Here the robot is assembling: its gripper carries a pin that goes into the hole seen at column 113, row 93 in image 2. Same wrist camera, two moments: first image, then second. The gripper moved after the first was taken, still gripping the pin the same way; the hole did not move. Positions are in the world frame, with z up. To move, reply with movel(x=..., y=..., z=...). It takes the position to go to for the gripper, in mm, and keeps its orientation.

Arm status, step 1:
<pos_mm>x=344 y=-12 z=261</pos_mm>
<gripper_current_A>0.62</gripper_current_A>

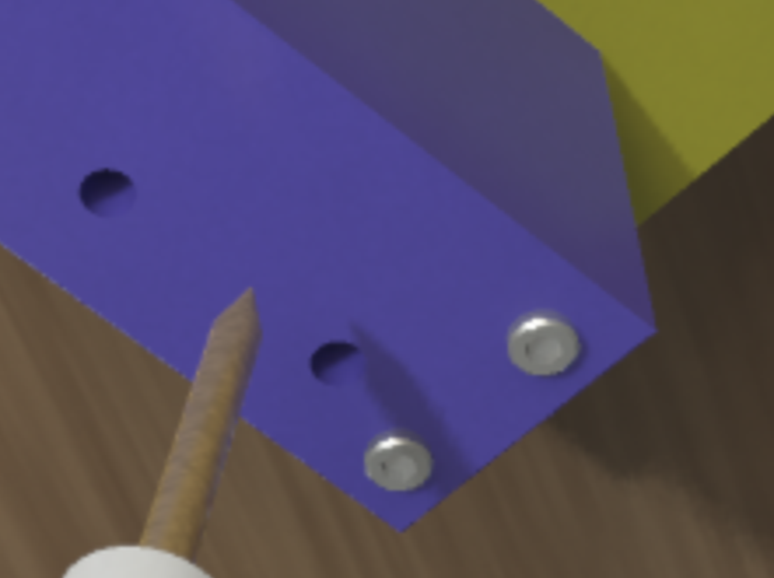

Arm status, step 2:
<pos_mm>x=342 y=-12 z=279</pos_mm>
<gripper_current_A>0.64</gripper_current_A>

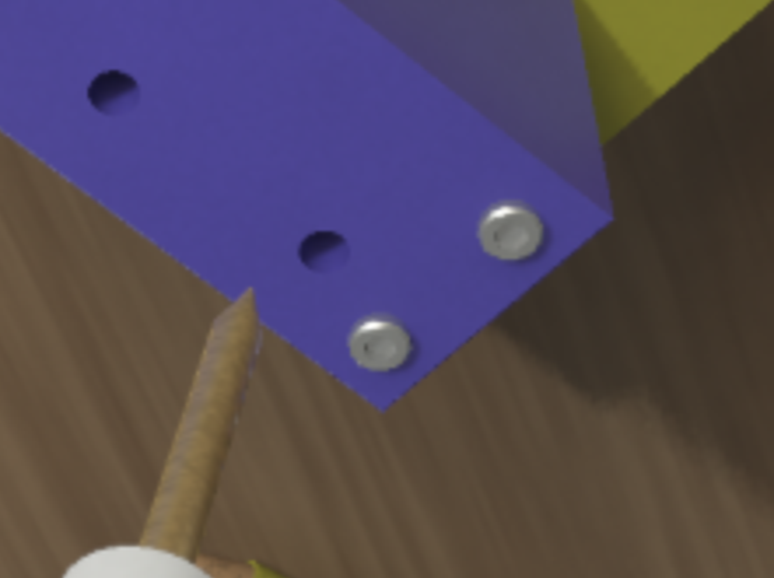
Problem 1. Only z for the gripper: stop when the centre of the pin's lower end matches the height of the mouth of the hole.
movel(x=342, y=-12, z=251)
